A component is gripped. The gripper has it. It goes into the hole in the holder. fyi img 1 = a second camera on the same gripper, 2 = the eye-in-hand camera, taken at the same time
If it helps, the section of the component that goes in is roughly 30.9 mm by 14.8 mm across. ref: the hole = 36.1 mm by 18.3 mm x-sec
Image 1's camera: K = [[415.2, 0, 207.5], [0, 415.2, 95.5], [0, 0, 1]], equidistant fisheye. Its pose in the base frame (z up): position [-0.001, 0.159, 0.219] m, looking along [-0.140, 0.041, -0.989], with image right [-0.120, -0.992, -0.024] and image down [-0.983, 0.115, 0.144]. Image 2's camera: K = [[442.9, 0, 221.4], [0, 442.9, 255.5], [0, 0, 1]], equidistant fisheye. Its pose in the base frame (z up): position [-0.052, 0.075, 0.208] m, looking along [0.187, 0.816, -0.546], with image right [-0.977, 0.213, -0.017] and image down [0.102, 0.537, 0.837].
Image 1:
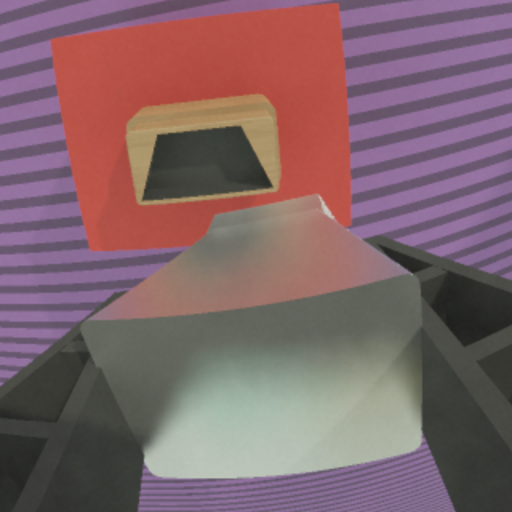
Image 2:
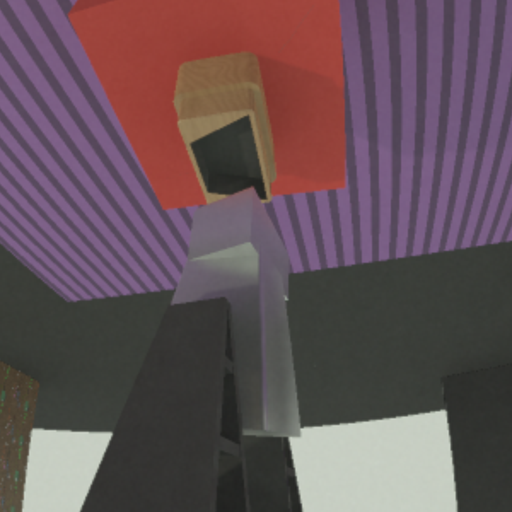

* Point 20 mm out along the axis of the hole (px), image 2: (228, 218)
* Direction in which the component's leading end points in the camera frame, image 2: [0.09, -0.91, 0.41]
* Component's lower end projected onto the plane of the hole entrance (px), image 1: (258, 178)
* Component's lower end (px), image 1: (274, 238)
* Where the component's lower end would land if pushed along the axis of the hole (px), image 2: (240, 127)
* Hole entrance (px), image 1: (202, 163)
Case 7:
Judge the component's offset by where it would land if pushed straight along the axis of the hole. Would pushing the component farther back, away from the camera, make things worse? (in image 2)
No
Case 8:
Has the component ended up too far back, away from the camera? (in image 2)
No
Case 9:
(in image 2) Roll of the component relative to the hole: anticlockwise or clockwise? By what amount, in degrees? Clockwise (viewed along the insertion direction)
Anticlockwise, 8°
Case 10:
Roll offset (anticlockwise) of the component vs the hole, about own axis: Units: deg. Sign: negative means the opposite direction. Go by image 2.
+8
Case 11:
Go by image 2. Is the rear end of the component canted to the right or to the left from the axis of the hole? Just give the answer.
Left
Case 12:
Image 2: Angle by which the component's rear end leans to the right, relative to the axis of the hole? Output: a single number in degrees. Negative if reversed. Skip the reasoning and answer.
-4
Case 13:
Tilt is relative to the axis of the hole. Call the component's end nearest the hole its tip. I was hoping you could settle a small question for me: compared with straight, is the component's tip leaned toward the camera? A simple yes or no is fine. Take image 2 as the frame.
Yes
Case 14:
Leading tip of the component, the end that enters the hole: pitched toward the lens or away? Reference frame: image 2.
Toward the lens
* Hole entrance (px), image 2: (229, 165)
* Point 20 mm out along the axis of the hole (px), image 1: (199, 191)
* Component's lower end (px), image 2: (241, 226)
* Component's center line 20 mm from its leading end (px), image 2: (235, 312)
